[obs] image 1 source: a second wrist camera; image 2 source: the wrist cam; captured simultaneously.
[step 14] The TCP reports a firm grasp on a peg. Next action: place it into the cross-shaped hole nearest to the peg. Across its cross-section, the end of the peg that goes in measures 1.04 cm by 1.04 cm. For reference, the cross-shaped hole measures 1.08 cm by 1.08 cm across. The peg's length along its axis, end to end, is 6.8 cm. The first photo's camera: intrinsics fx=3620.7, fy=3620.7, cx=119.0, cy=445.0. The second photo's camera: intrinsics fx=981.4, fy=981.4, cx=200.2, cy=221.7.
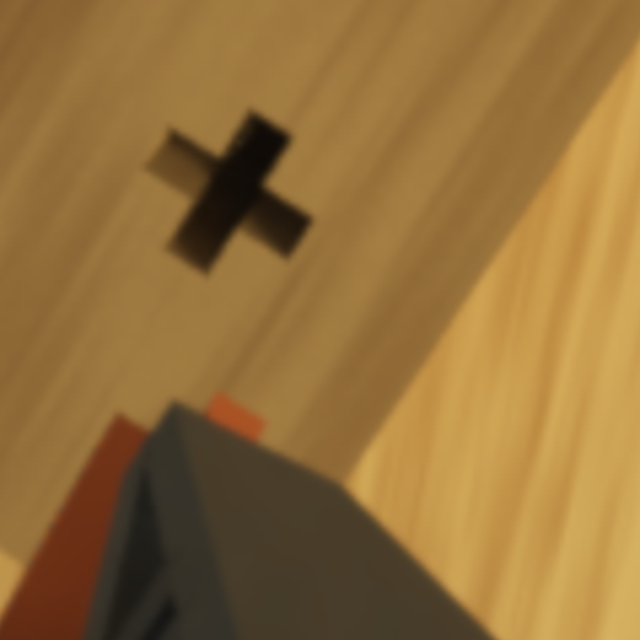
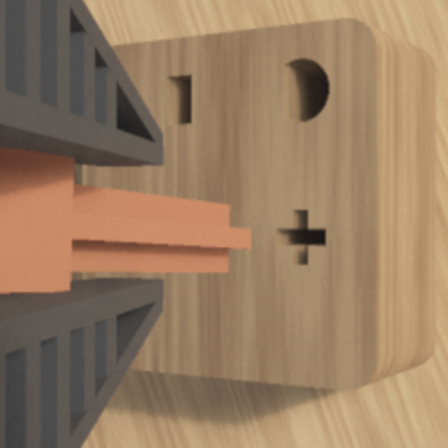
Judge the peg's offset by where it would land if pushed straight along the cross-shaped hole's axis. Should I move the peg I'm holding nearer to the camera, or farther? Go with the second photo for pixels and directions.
I should move it farther.
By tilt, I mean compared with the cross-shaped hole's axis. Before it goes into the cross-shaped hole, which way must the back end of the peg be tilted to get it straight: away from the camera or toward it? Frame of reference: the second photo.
The back end must be tilted 2° away from the camera.
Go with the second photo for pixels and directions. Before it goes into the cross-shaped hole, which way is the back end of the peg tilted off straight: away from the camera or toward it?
The back end is tilted 2° toward the camera.
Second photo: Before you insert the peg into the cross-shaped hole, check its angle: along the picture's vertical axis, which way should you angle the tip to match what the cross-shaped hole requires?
Up
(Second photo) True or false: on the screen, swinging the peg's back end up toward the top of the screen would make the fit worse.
True
